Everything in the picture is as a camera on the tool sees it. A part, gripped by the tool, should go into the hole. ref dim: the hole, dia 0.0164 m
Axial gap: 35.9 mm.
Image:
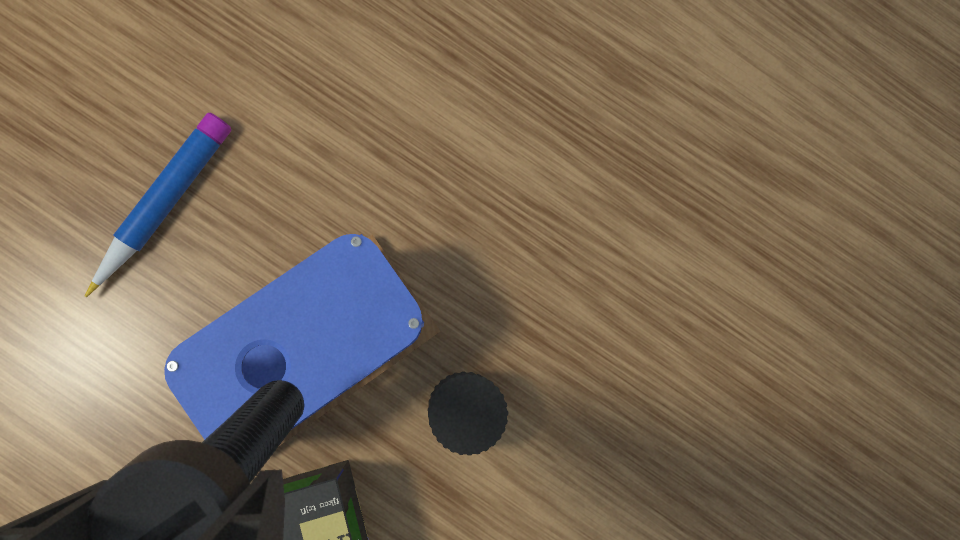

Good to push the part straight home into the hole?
No. Swing the part's tail end 4.3° to the right and 13.0° toward the top of the picture, pivoting on its tip. Move the part 13.8 mm to the left and 10.4 mm toward the top of the picture. Then slide it straight in.

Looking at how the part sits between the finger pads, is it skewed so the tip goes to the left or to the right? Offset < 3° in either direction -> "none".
none
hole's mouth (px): [263, 366]
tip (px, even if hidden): [280, 403]
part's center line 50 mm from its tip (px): [224, 464]
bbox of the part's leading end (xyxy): [257, 381, 303, 424]
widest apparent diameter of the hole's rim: 45 px
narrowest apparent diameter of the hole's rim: 44 px
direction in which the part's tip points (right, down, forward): [0.00, -0.12, 0.99]
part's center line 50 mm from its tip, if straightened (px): [240, 419]
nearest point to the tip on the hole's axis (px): [237, 370]
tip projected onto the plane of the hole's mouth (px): [300, 395]
